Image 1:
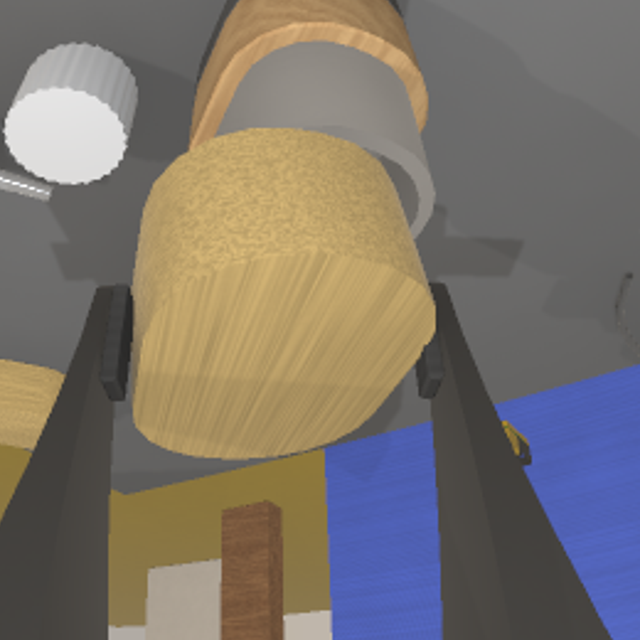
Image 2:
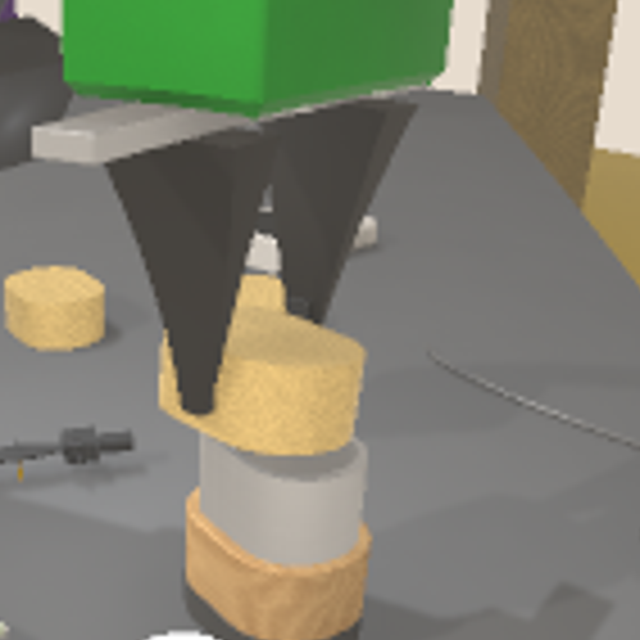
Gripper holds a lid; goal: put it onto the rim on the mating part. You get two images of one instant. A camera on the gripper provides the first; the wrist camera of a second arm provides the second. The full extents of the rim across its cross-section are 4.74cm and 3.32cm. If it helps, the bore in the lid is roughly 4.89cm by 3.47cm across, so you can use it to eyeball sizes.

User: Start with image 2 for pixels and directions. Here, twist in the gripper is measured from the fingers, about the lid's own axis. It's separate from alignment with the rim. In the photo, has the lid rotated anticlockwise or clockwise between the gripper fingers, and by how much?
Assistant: It has rotated 15° clockwise between the fingers.
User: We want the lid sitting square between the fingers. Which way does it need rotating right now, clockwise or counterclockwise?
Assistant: It needs rotating counterclockwise, by 15°.
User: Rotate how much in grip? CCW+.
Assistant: +15°
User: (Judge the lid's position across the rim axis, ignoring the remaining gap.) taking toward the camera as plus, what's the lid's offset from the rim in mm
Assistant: +5.4 mm
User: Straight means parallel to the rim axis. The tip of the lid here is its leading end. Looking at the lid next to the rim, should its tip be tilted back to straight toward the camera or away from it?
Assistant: Its tip should be tilted back away from the camera.
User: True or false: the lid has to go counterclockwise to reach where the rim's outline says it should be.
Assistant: False.
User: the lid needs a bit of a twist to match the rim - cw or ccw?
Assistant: cw
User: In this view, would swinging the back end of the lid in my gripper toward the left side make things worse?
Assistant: No
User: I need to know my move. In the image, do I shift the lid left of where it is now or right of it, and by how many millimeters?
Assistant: Right of it, 7.7 mm
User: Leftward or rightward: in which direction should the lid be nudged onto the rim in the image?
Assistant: Rightward
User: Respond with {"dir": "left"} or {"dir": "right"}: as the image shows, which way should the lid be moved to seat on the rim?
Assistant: {"dir": "right"}
